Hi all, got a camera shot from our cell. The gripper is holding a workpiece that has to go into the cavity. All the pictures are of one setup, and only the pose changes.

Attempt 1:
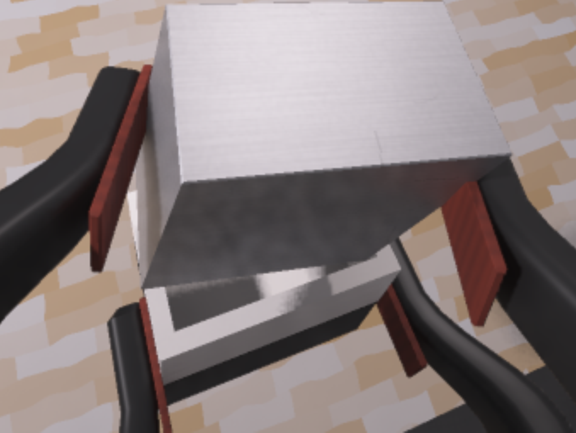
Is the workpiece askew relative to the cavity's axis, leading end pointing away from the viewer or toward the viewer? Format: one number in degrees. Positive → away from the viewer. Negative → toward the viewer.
2

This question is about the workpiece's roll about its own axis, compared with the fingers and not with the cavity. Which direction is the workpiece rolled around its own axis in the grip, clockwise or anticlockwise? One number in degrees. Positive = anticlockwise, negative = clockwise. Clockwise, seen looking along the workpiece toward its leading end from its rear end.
16

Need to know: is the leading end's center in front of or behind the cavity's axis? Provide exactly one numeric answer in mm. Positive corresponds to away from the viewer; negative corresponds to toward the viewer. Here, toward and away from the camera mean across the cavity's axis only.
-1.9

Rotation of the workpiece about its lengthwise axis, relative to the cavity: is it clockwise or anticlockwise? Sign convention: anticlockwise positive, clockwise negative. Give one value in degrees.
-9

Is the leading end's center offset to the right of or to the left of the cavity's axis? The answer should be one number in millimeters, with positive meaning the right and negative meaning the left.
-3.4

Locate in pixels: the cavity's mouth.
(259, 230)

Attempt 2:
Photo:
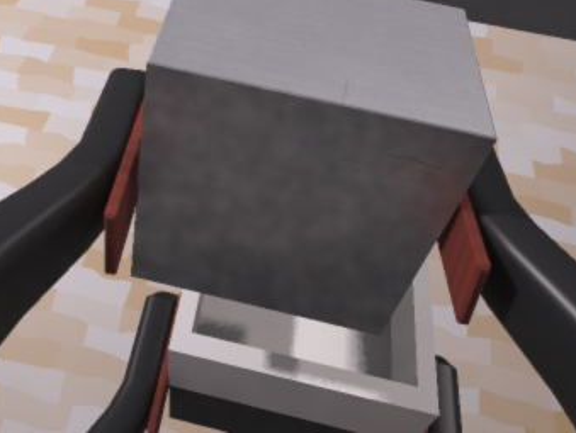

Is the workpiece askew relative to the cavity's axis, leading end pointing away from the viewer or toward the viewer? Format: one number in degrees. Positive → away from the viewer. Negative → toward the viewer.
-5

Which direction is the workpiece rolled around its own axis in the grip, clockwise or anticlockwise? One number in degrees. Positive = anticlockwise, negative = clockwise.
-3

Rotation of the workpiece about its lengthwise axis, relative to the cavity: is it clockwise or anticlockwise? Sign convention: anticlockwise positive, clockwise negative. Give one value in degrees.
1

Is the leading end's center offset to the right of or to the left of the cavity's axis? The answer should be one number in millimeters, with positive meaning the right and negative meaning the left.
-11.3

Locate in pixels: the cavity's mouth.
(308, 289)

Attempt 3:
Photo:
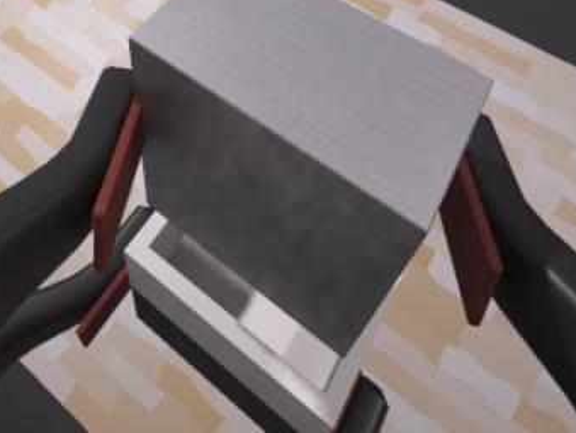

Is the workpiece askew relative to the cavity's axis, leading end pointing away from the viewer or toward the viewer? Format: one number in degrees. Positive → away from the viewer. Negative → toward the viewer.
0

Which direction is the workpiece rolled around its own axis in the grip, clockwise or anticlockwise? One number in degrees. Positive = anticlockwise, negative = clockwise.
-29

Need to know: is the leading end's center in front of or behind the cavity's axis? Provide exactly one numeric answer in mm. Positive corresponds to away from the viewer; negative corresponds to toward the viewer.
0.2

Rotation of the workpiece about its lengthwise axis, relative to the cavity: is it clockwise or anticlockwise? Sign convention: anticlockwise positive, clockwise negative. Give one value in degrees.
0

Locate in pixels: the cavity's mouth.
(263, 261)
